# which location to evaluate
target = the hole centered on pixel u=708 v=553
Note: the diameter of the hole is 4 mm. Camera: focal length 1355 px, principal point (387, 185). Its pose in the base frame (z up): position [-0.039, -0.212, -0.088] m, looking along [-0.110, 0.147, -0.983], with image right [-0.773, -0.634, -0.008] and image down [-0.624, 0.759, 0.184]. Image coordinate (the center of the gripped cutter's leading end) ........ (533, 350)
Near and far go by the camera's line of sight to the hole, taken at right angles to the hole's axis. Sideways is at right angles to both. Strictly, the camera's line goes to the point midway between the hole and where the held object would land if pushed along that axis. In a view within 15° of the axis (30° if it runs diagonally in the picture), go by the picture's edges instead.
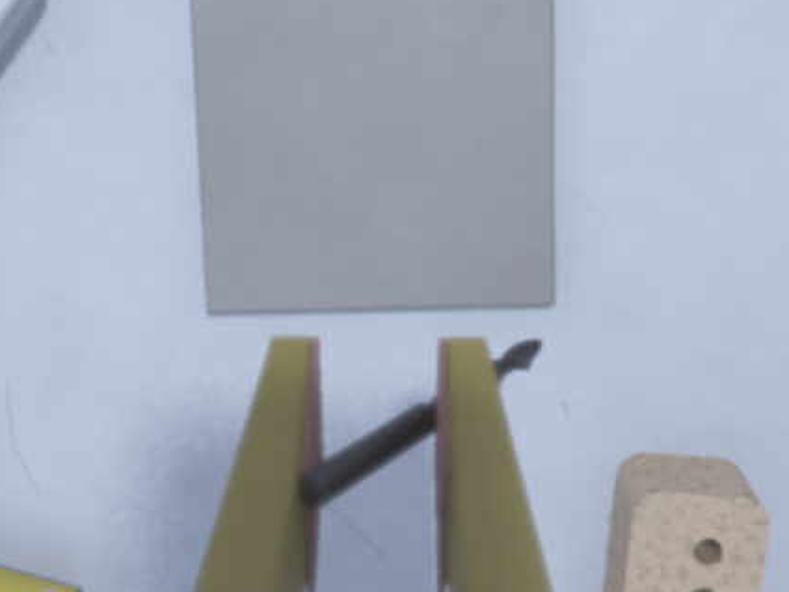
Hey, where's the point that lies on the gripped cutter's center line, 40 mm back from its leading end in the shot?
(365, 456)
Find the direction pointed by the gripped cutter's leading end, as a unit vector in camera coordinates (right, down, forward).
[0.50, -0.15, 0.85]
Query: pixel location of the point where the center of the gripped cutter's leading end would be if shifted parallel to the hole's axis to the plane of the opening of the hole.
(519, 306)
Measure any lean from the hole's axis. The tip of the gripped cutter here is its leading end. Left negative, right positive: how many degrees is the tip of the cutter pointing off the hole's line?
27°
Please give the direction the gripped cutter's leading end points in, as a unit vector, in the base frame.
[-0.38, -0.31, -0.87]
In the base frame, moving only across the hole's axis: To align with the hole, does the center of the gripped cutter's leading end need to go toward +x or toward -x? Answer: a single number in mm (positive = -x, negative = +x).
44
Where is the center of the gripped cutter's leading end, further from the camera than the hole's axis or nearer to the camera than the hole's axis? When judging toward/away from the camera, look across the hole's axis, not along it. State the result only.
Nearer
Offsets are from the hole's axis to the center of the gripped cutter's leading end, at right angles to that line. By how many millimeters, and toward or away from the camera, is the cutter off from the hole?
44 mm toward the camera.
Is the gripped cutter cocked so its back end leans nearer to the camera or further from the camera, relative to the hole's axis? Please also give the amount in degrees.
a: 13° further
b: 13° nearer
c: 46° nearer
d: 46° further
b
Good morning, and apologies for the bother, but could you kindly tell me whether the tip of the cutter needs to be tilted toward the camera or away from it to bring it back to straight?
Toward
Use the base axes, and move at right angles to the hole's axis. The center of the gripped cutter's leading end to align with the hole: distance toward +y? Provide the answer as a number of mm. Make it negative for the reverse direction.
10
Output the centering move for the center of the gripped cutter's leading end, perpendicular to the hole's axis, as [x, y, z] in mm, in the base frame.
[-43.8, 10.4, 0.0]
